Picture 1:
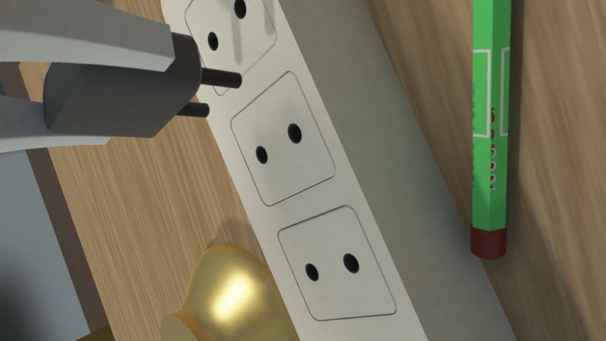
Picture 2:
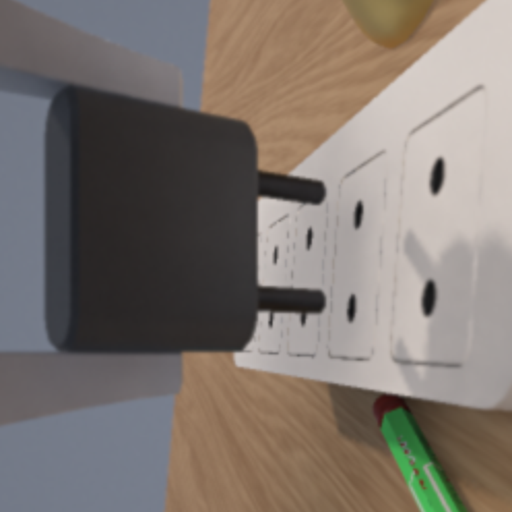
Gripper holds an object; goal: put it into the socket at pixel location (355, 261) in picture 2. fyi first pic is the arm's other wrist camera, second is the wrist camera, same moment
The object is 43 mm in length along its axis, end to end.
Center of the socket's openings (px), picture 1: (277, 144)
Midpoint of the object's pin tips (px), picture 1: (222, 96)
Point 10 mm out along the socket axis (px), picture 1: (250, 153)
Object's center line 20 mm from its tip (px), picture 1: (154, 88)
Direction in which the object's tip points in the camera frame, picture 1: [0.77, 0.00, 0.64]
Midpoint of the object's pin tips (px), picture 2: (321, 247)
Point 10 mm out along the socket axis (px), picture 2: (306, 255)
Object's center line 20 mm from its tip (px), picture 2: (211, 236)
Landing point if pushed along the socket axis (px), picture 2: (384, 256)
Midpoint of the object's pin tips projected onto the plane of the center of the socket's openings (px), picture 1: (254, 89)
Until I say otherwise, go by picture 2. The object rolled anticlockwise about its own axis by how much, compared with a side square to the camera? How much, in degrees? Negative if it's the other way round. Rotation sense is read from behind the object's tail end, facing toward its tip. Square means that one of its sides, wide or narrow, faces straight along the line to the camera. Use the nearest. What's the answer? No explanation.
9
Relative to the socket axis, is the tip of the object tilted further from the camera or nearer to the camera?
Further
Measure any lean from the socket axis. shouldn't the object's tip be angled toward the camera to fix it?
yes
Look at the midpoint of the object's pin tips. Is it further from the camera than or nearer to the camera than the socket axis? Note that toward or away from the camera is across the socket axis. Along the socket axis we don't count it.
Nearer
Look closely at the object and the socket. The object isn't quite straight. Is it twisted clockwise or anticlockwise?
anticlockwise
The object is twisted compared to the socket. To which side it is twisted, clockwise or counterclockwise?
Counterclockwise
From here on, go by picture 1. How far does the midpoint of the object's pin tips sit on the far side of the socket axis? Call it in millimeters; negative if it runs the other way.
3.7
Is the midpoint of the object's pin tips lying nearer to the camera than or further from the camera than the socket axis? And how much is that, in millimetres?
Further, 3.7 mm
